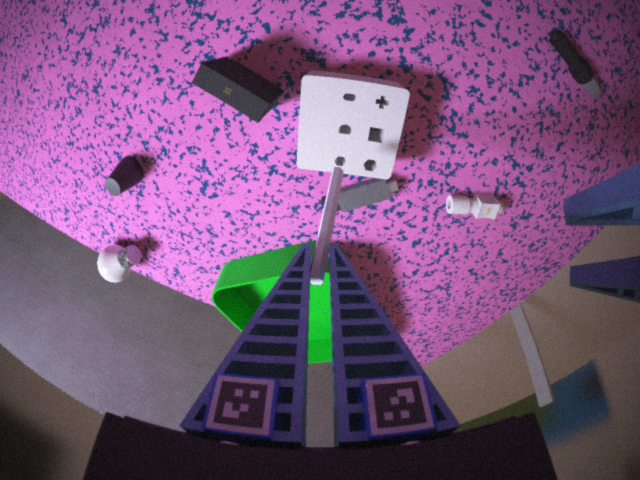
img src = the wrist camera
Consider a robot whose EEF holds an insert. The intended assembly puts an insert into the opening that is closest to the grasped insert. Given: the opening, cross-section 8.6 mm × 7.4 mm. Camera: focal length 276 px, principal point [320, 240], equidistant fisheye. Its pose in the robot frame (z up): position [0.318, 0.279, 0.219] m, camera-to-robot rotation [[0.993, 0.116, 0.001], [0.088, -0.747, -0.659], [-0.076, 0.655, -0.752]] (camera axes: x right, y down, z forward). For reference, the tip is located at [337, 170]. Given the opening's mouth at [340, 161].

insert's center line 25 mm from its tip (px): [332, 196]
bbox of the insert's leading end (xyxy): [332, 166, 343, 175]
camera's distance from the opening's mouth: 20.5 cm
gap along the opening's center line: 28.4 mm
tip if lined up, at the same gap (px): [340, 179]
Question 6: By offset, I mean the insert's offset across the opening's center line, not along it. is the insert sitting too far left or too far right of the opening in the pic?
too far left
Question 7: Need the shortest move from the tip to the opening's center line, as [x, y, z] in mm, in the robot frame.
[2.2, -6.1, 0.0]
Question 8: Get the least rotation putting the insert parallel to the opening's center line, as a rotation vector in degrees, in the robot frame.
[-10, 4, 0]
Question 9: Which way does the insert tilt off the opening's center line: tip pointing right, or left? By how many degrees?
5° right
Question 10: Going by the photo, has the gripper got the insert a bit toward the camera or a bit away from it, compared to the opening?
A bit toward the camera, 6.2 mm.
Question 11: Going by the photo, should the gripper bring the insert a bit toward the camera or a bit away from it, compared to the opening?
A bit away from the camera, 6.2 mm.
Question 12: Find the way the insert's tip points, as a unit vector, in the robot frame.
[0.08, 0.17, -0.98]
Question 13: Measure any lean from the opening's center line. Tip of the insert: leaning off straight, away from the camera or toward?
Toward
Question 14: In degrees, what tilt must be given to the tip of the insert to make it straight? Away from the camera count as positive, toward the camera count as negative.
+10°
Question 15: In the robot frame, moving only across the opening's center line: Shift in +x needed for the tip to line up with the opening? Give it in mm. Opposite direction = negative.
2.2
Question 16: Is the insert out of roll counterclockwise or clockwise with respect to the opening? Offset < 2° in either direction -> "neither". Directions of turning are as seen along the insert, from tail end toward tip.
counterclockwise
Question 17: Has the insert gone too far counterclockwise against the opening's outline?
Yes
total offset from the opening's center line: 6.4 mm
